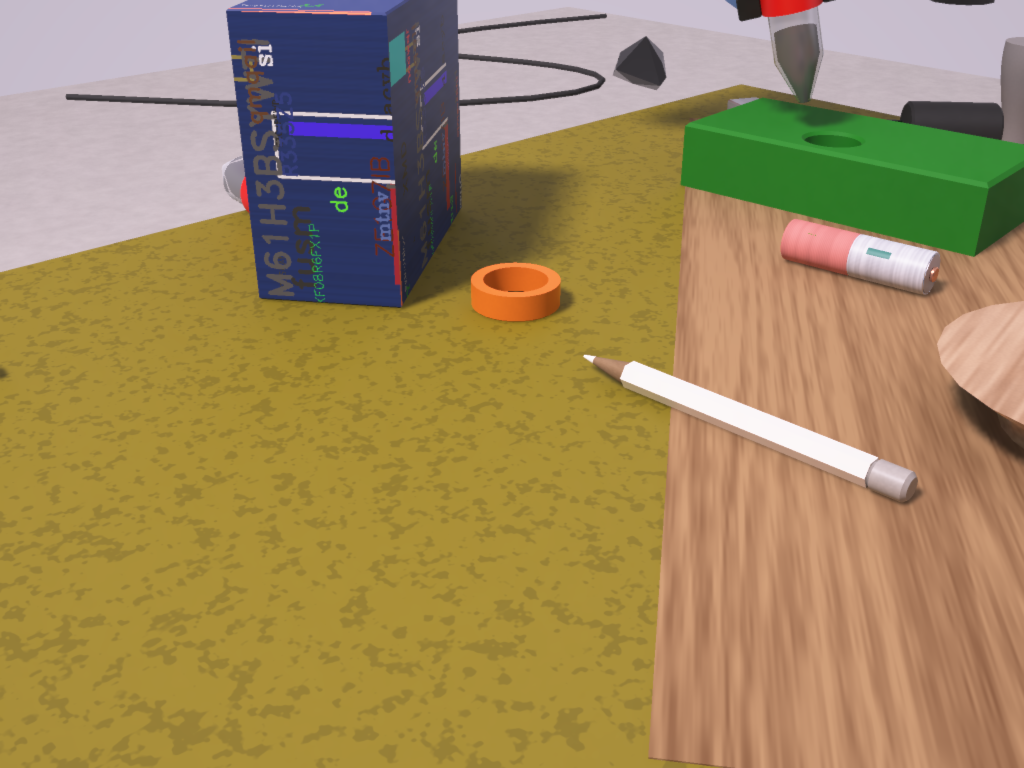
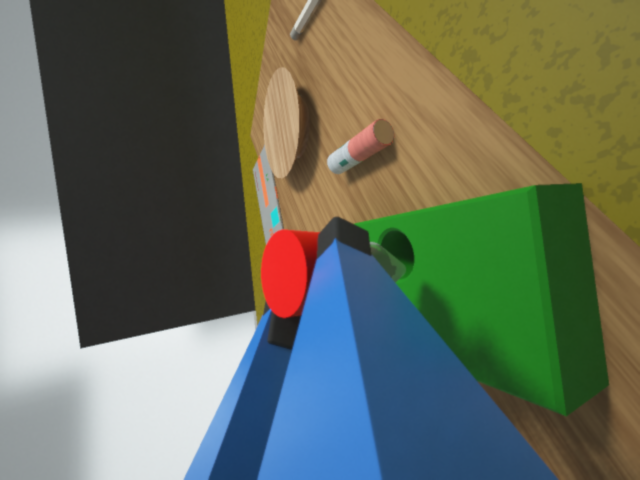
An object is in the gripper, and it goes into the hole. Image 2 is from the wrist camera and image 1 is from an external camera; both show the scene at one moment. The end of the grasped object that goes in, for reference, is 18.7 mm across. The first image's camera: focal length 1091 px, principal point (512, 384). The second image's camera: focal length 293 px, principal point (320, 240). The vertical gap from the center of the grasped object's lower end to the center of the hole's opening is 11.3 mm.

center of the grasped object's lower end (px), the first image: (804, 101)
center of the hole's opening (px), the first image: (833, 139)
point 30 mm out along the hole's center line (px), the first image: (844, 59)
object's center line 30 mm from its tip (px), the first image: (794, 23)
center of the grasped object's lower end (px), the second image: (400, 269)
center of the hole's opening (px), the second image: (393, 255)
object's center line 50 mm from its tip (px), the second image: (281, 272)
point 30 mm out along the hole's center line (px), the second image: (333, 265)
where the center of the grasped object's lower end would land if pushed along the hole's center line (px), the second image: (423, 264)
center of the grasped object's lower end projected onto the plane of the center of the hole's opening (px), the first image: (801, 129)
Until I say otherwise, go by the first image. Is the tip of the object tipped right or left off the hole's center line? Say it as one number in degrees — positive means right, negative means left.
14
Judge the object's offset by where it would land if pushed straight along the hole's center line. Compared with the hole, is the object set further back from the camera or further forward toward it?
Further back
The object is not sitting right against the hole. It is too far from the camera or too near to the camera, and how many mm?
Too far from the camera, by 10.5 mm.
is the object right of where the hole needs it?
no
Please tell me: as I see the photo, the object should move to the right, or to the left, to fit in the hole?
To the right
